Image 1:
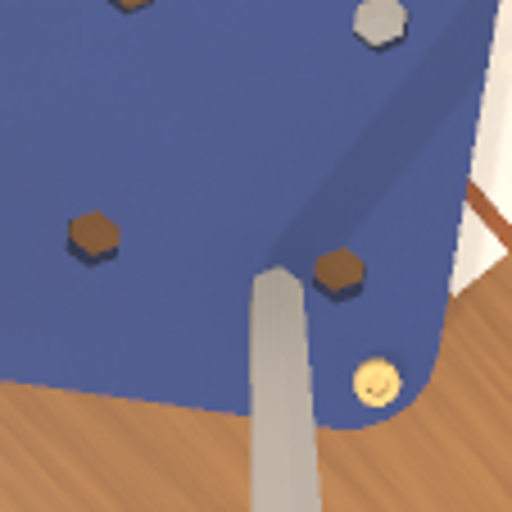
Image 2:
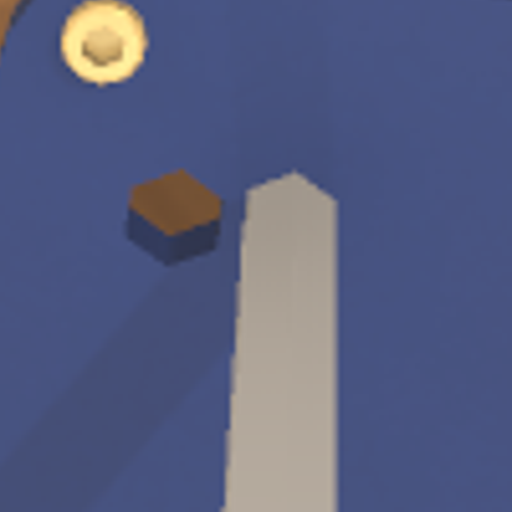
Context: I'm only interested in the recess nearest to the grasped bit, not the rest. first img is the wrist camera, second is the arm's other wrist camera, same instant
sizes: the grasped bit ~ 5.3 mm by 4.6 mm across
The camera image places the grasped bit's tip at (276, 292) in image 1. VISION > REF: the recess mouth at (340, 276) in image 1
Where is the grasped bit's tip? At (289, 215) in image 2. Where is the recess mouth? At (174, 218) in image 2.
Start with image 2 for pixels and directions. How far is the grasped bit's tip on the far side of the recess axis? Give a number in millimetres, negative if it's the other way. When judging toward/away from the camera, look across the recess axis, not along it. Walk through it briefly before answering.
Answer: Image 2: tip at (289, 215), recess at (174, 218)
Image 1: tip at (276, 292), recess at (340, 276)
Let g be the gap along the axis, d the offset away from image 2's camera, and s the offset to the right in image 2
s ≈ 6.1 mm
In image 2 it looks -0.6 mm out along the axis: 0.43 g + 0.9 d - 0.04 s = -0.6
In image 1 it looks 0.8 mm out along the axis: 0.33 g - 0.93 d - 0.14 s = 0.8
Solving: g = 1.7 mm, d = -1.2 mm
So: -1.2
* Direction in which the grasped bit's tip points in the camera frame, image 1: [-0.03, -0.14, 0.99]
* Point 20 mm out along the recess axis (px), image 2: (158, 400)
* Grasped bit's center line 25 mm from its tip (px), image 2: (280, 453)
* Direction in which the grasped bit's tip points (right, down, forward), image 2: [0.03, -0.29, 0.96]
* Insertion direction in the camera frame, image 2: [0.01, -0.29, 0.96]
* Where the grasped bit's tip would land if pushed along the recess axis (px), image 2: (289, 202)
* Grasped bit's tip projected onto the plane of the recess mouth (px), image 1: (276, 286)
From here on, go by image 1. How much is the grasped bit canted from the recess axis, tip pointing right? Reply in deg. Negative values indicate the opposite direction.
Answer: -1
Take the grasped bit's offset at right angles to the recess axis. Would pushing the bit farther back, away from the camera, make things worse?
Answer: Yes
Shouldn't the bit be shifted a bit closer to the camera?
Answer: Yes
